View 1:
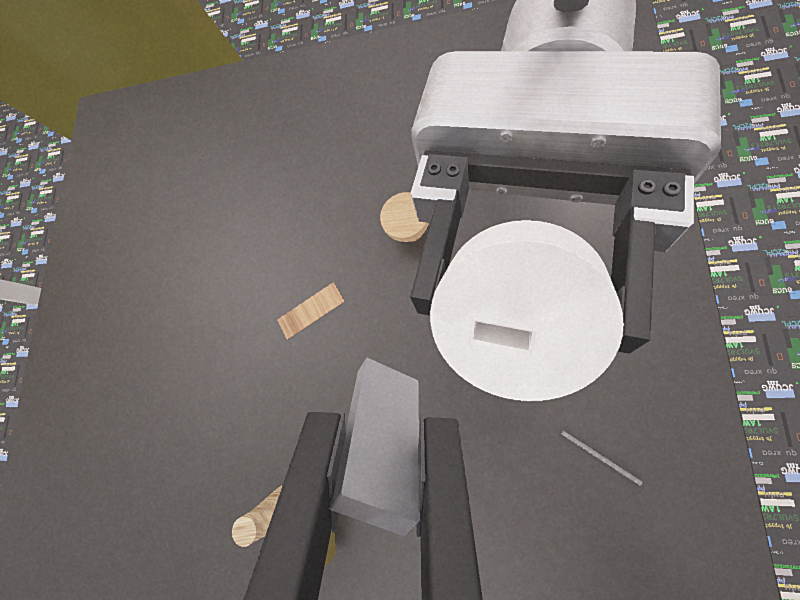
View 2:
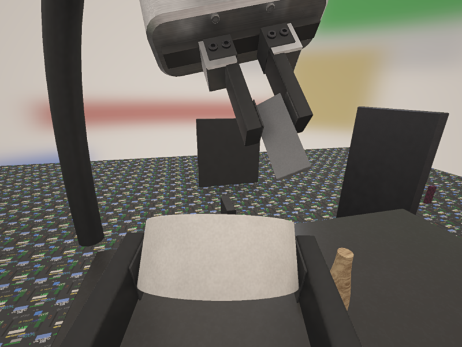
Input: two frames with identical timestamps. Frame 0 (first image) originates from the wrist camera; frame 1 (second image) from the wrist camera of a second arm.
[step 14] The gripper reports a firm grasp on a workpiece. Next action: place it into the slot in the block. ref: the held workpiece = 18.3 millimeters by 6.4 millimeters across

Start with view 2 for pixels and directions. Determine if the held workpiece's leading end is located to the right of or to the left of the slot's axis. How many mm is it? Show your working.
Tip at [294, 174], slot at [232, 225]
Gap along the axis ≈ 27.2 mm
Pushed straight in, it lands at [298, 227]
Its miss has a component of 65.8 px to the right
Scale that way ≈ 2.13 px/mm
Offset = 65.8 / 2.13 = 30.9 mm
Answer: right, 30.9 mm

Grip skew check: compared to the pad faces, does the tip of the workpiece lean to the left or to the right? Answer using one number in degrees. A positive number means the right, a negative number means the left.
0

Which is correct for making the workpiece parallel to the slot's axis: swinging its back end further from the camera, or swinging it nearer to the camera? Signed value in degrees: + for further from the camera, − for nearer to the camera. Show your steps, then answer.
Tip at [294, 174]
30 mm back along its center line: [275, 125]
If it were straight, that would be at [290, 124]
The difference has a component of 1.2 px nearer to the camera
At about 0.92 px/mm, that's 1.2 / 0.92 = 1.3 mm
Its back end leans asin(1.3 / 30) = 2° that way, so its tip points further from the camera
Answer: 2

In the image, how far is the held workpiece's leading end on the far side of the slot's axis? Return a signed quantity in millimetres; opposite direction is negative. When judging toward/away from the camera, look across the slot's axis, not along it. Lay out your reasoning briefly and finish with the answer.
View 2: tip at [294, 174], slot at [232, 225]
View 1: tip at [388, 375], slot at [501, 337]
Let g be the gap along the axis, d the offset away from view 2's camera, and s the offset to the right in view 2
s ≈ 31.0 mm
In view 2 it looks 26.6 mm out along the axis: 1.0 g - 0.09 d + 0.01 s = 26.6
In view 1 it looks 18.5 mm out along the axis: 0.53 g + 0.84 d - 0.14 s = 18.5
Solving: g = 27.2 mm, d = 10.0 mm
Answer: 10.0

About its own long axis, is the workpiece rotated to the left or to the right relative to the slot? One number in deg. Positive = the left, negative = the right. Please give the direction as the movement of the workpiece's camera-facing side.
26

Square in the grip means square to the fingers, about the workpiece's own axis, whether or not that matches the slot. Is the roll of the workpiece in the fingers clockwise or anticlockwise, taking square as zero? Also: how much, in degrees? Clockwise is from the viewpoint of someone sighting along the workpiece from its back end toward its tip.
clockwise, 26°
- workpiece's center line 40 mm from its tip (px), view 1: [377, 490]
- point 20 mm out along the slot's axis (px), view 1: [495, 371]
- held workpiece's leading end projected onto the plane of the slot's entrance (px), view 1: [412, 331]
